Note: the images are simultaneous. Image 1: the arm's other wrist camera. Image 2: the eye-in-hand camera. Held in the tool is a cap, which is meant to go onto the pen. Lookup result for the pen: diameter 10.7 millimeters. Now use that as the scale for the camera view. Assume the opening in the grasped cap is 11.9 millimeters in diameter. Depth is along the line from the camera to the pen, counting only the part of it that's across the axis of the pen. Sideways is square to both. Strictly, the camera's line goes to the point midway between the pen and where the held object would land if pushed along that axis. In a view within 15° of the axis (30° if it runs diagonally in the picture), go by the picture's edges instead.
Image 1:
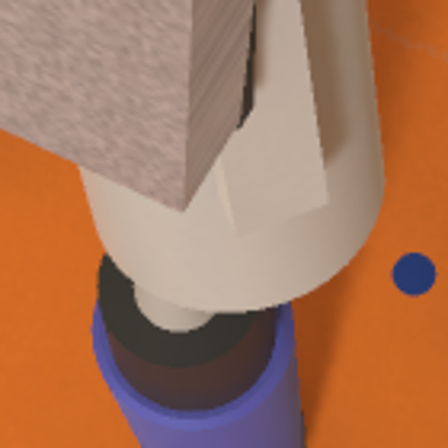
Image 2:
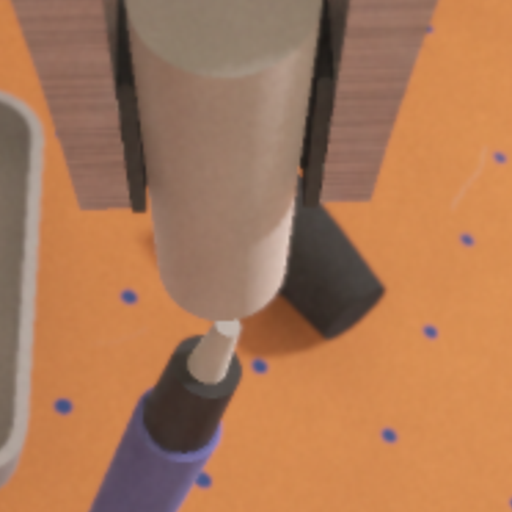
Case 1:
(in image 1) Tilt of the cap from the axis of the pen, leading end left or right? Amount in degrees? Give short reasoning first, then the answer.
Leading end at [237, 188]
10 mm back along its center line: [215, 72]
If it were straight, that would be at [230, 142]
The difference has a component of 16.0 px left
At about 20.86 px/mm, that's 16.0 / 20.86 = 0.8 mm
Its back end leans asin(0.8 / 10) = 5° that way, so its leading end points right
So: Right, 5°
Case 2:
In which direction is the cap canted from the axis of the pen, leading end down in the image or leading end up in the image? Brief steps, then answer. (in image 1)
Leading end at [237, 188]
10 mm back along its center line: [215, 72]
If it were straight, that would be at [230, 142]
The difference has a component of 73.9 px up in the image
At about 20.56 px/mm, that's 73.9 / 20.56 = 3.6 mm
Its back end leans asin(3.6 / 10) = 21° that way, so its leading end points down in the image
So: Down
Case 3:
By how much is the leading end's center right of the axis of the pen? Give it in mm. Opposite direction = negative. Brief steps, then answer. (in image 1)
Leading end at [237, 188], pen at [169, 252]
Gap along the axis ≈ 8.6 mm
Pushed straight on, it lands at [243, 223]
Its miss has a component of 73.8 px right
Scale that way ≈ 18.32 px/mm
Offset = 73.8 / 18.32 = 4.0 mm
So: 4.0
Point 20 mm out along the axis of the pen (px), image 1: [144, 169]
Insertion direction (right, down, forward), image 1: [0.06, 0.07, 1.00]
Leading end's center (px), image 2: [221, 261]
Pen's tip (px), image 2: [228, 325]
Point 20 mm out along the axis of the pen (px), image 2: [280, 224]
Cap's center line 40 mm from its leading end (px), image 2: [223, 74]
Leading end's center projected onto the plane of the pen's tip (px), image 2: [202, 303]
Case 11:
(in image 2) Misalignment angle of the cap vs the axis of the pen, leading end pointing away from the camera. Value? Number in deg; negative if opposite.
20
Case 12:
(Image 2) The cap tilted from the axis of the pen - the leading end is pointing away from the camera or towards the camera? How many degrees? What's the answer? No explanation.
Away, 20°
